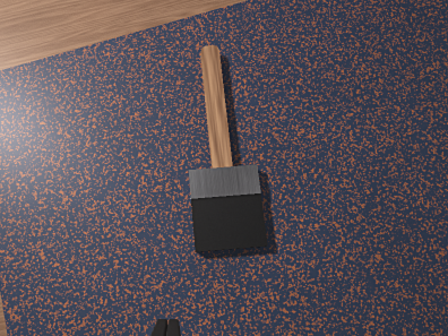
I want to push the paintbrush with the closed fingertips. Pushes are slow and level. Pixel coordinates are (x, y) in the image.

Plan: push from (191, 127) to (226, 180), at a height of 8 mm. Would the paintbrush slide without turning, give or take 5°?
Yes

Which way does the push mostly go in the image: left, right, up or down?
down
